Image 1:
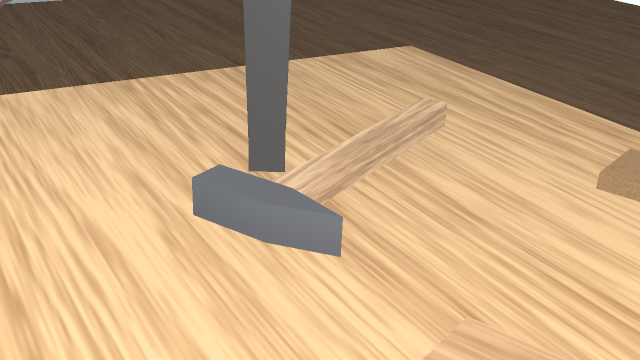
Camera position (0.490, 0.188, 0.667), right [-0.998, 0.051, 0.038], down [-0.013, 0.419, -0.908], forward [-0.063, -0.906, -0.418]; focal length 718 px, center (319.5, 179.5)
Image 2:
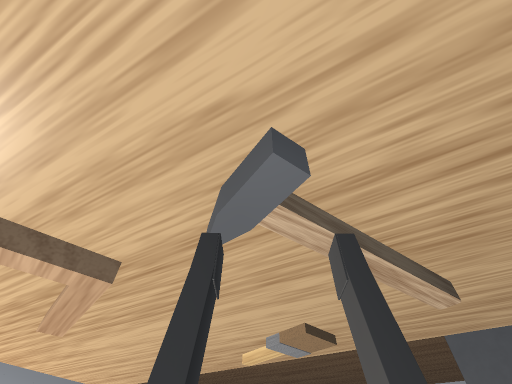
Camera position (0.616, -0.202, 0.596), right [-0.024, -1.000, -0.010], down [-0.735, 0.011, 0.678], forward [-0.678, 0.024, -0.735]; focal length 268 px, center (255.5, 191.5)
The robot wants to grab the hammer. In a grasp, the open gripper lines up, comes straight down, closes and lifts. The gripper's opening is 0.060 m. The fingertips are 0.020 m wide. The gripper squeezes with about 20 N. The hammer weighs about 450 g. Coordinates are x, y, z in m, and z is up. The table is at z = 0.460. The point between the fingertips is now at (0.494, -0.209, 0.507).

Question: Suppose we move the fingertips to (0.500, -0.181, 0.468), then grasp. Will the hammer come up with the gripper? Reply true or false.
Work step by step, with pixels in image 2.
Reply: Open fingertips: (183, 189) and (275, 189)
Their height above the table: 0.008 m
Way in: a finger hits the hammer at (279, 196).
Answer: false

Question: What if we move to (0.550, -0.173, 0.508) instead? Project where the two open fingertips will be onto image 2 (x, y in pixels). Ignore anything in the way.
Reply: (118, 165) and (264, 165)

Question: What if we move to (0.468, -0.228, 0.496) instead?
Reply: (257, 253) and (350, 254)

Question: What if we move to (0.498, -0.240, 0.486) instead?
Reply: (276, 210) and (377, 210)

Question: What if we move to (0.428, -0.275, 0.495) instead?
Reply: (321, 283) and (402, 283)
